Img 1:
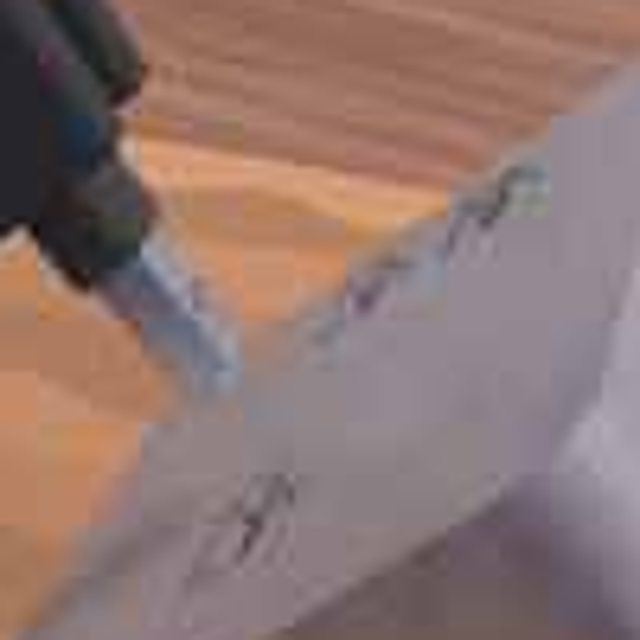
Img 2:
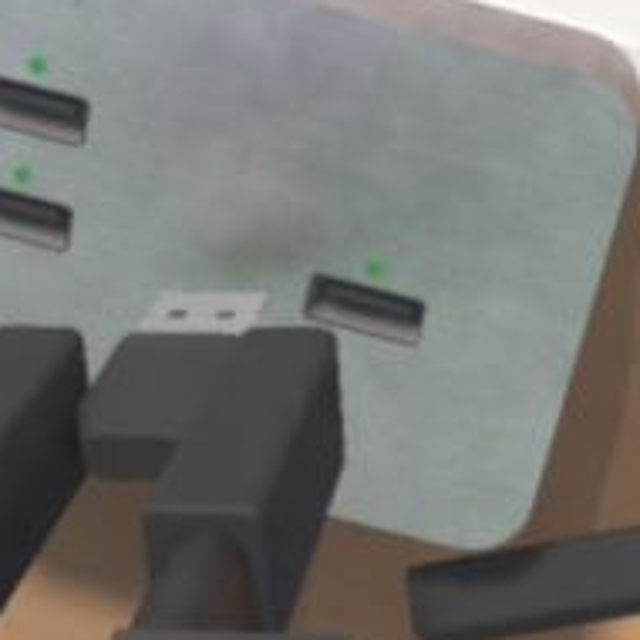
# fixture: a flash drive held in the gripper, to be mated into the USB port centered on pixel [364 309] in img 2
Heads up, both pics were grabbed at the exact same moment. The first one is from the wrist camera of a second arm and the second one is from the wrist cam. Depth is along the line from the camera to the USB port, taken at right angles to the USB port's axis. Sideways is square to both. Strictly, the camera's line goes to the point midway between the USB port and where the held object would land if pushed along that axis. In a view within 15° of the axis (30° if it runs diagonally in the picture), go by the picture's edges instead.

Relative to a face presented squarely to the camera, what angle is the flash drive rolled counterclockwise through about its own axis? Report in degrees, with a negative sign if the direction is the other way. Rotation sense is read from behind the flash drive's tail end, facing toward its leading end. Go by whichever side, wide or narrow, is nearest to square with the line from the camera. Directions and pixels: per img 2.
31
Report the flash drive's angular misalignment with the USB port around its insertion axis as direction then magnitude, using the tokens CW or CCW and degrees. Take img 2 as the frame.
CCW 16
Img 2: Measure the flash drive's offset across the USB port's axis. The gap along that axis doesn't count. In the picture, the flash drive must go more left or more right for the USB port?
More right
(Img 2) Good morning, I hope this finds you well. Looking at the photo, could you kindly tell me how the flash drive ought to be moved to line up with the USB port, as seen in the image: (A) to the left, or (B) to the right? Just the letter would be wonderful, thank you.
B
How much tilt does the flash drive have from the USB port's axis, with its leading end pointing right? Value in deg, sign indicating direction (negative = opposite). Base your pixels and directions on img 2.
0
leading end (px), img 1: [219, 368]
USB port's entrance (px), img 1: [238, 528]
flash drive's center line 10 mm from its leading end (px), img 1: [138, 270]
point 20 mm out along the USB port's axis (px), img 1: [62, 322]
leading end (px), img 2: [216, 310]
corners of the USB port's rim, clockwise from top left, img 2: [314, 274], [424, 303], [414, 343], [305, 315]
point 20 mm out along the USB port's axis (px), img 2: [332, 395]
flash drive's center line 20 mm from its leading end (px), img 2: [169, 398]
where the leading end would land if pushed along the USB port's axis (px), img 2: [232, 281]
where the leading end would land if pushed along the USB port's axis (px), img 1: [279, 439]
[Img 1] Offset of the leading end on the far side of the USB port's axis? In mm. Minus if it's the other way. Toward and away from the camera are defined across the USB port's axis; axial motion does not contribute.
14
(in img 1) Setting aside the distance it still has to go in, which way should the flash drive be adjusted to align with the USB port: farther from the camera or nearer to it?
Nearer
